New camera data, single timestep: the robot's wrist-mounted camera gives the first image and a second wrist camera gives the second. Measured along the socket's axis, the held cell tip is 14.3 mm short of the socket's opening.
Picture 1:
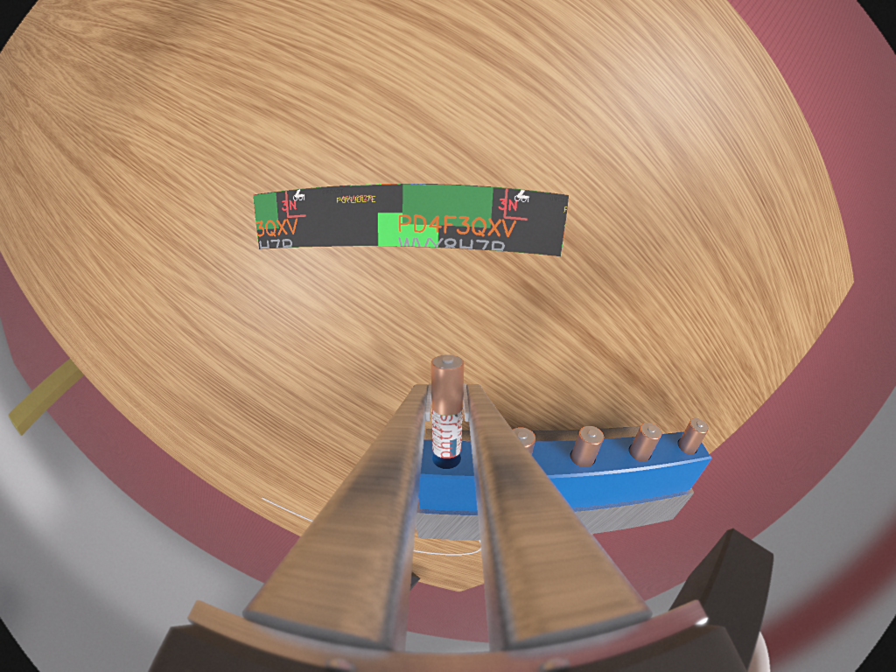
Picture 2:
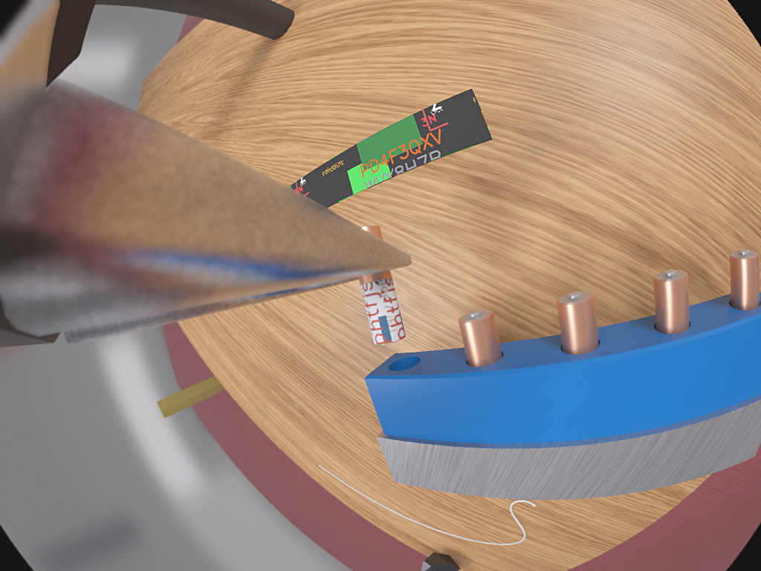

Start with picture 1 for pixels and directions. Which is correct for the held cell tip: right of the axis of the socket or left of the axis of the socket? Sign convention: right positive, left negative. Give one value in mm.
0
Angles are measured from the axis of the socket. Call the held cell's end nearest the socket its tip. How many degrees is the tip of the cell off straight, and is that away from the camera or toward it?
6°, toward the camera
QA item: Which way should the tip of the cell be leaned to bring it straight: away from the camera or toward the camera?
The tip should be leaned 6° away from the camera.
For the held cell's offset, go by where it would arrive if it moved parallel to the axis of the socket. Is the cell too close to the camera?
Yes.
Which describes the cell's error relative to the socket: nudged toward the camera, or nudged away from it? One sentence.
It's nudged toward the camera.
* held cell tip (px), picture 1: [446, 449]
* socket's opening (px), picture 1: [446, 458]
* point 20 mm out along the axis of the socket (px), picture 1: [446, 432]
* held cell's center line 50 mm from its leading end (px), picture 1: [447, 361]
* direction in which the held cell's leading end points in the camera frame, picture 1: [-0.01, 0.93, 0.38]
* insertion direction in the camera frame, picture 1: [0.00, 0.88, 0.47]
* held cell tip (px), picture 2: [390, 340]
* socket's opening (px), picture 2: [404, 363]
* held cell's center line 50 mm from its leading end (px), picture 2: [364, 230]
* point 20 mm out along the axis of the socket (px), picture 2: [392, 323]
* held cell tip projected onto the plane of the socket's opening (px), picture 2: [398, 369]
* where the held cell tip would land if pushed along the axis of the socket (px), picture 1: [446, 466]
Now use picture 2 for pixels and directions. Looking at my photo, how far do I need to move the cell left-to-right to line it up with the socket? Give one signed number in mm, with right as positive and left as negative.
+3 mm
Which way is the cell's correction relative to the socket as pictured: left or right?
Right
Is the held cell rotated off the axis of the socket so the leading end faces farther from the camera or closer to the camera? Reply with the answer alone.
closer
